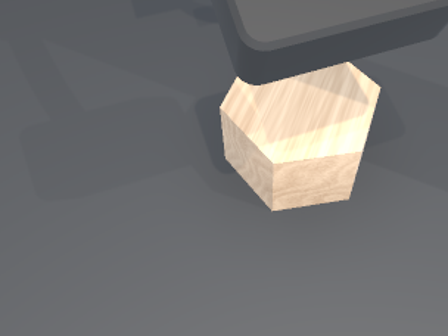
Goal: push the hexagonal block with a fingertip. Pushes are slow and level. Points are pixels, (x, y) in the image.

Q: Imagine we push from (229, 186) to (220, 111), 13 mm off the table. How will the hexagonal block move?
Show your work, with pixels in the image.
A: In the image, it goes mostly up.
The center of mass is at (299, 124). Projected to the push's height, it's at (298, 133).
The push's line passes left of the center of mass.
Pushing up, left of the center of mass, turns it clockwise.
Answer: It slides, and turns clockwise by about 20° (seen from above).
